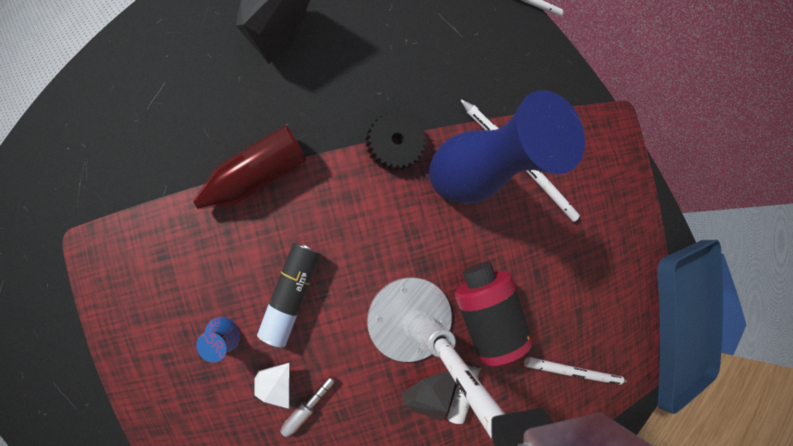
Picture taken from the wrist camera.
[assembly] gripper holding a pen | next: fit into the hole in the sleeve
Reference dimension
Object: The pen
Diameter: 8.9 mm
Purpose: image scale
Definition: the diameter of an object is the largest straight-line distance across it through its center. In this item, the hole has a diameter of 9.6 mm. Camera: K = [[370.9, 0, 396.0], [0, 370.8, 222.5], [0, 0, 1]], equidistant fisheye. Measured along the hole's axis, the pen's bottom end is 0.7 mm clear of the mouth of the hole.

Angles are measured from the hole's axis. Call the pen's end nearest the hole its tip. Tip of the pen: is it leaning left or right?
Right.
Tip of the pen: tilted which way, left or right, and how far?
9° to the right
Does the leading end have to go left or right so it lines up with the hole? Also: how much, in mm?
0.7 mm right
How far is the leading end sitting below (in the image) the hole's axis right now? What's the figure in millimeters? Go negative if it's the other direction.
+0.7
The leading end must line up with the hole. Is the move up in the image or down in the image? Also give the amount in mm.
0.7 mm up
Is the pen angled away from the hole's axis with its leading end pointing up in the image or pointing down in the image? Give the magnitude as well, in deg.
1 degree up
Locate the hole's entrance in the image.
(442, 343)
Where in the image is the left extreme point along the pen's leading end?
(436, 345)
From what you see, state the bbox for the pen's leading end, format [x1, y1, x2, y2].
[436, 339, 447, 350]
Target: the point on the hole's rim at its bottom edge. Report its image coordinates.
(442, 351)
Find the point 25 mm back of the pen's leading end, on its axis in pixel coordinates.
(450, 358)
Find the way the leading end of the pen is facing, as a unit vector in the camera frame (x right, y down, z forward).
[-0.08, 0.03, 1.00]
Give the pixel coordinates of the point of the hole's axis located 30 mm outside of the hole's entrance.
(461, 358)
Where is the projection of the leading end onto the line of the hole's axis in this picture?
(442, 344)
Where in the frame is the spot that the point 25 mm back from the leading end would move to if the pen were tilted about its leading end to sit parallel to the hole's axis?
(457, 357)
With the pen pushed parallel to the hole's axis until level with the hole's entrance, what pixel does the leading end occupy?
(441, 345)
